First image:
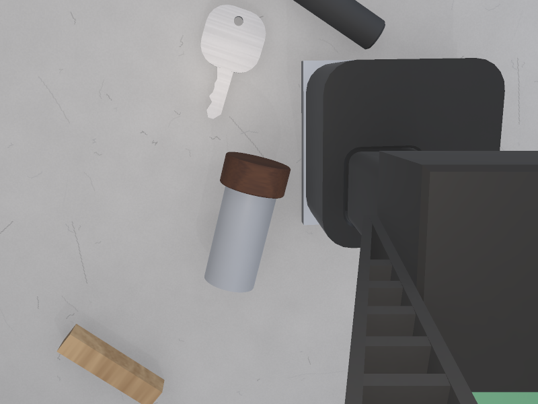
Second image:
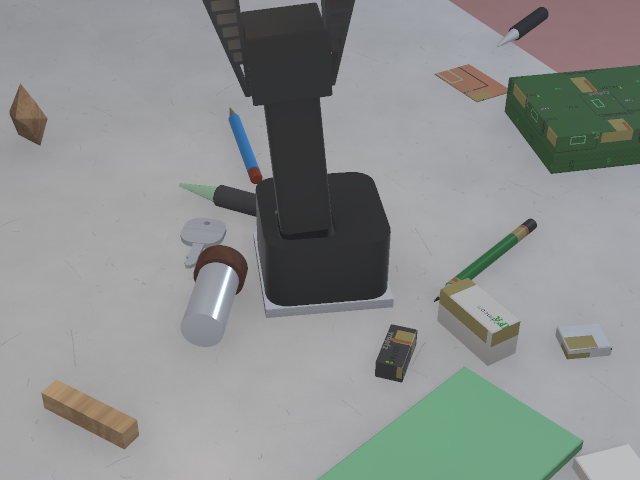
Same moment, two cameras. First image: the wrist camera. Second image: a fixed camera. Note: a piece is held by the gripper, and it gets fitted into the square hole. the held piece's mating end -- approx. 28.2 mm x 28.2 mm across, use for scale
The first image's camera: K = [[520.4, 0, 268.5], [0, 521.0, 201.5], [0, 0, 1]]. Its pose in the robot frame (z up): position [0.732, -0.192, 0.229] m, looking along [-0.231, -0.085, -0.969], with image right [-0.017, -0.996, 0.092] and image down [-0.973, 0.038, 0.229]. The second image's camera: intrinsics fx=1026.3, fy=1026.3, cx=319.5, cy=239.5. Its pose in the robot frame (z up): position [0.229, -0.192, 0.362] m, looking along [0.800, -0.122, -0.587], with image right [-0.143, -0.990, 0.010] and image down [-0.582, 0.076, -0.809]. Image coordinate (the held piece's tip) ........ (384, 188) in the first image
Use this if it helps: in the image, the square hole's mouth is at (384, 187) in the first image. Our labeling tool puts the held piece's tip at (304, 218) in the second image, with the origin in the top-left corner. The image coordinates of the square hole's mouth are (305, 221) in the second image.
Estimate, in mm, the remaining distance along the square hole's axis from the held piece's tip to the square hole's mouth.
2 mm
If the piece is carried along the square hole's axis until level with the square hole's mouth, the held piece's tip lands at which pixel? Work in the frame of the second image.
(304, 221)
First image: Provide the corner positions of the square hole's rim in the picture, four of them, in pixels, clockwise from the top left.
(346, 149), (423, 147), (419, 223), (345, 226)
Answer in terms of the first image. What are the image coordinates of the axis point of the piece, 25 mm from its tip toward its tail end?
(401, 198)
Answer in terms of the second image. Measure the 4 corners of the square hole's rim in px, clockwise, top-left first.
(275, 208), (327, 204), (336, 235), (281, 239)
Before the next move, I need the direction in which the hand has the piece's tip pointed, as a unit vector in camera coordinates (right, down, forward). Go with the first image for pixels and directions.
[0.00, -0.16, 0.99]
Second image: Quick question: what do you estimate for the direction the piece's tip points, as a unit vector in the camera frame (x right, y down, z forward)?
[0.09, 0.84, 0.54]
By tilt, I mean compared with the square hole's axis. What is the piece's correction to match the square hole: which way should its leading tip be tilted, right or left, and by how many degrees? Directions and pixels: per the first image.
Left, 5 degrees
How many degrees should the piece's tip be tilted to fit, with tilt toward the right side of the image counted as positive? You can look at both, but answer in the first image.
-5°
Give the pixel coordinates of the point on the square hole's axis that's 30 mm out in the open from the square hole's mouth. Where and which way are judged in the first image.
(411, 205)
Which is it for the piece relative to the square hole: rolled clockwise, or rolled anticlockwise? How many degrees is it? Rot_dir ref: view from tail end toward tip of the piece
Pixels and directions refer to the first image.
1 deg clockwise
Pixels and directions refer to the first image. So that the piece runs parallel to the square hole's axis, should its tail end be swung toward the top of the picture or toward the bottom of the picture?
down
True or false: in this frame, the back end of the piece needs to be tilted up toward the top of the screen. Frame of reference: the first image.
False
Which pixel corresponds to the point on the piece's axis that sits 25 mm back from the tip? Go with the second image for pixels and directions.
(300, 179)
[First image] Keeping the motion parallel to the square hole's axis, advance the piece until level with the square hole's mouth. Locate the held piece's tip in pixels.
(383, 187)
